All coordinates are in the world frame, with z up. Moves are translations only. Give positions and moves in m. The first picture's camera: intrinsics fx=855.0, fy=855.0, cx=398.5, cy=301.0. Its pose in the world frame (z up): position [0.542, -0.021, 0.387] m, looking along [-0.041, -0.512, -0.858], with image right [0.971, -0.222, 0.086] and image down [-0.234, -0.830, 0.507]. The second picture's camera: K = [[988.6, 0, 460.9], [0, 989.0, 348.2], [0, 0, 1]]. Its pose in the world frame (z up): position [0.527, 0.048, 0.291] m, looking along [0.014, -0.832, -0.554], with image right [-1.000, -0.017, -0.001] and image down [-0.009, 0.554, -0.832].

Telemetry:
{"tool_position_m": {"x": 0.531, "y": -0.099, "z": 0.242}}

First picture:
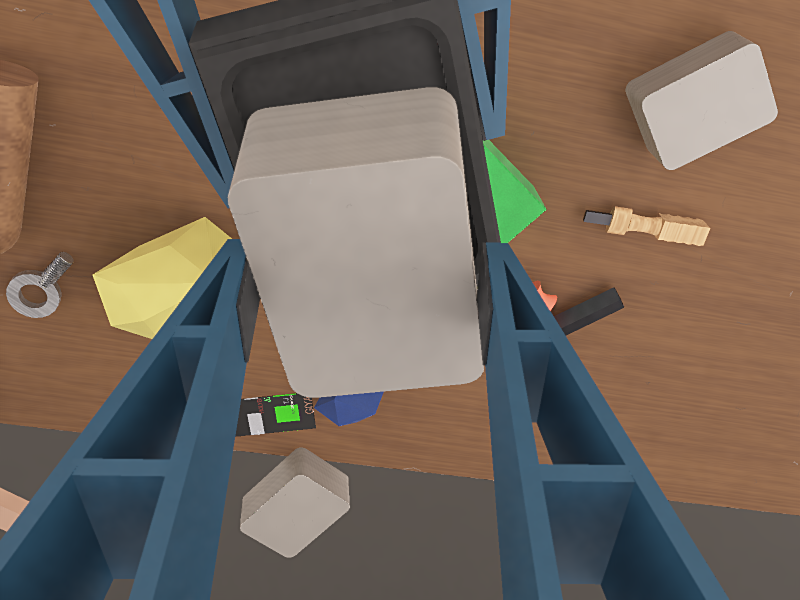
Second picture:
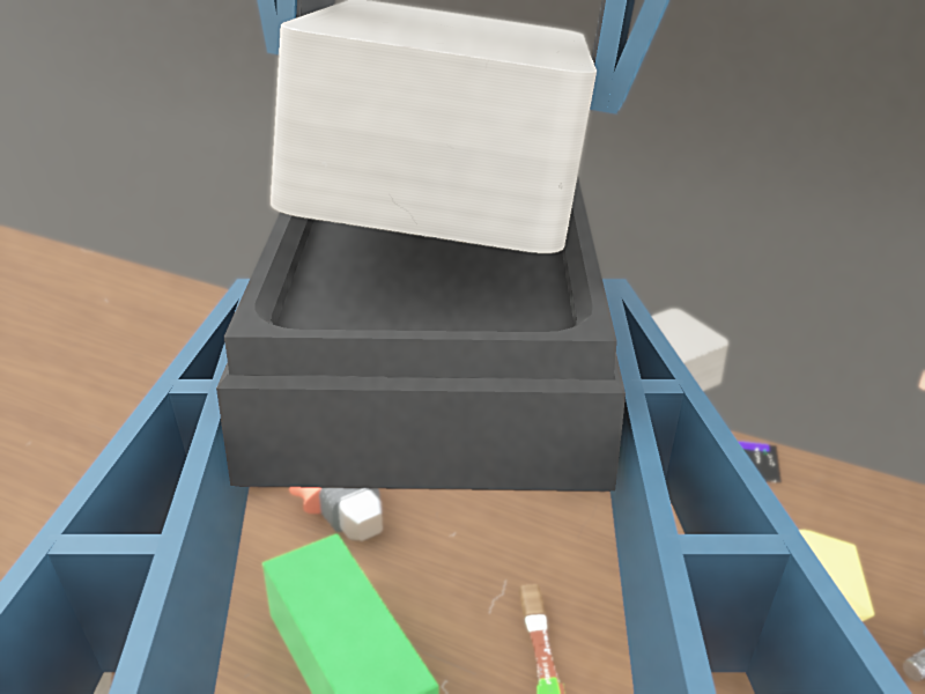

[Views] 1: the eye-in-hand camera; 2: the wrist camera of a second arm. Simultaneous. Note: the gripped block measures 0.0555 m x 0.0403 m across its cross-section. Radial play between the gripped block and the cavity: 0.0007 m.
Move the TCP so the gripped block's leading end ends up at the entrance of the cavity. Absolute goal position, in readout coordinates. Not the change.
{"x": 0.531, "y": -0.093, "z": 0.236}
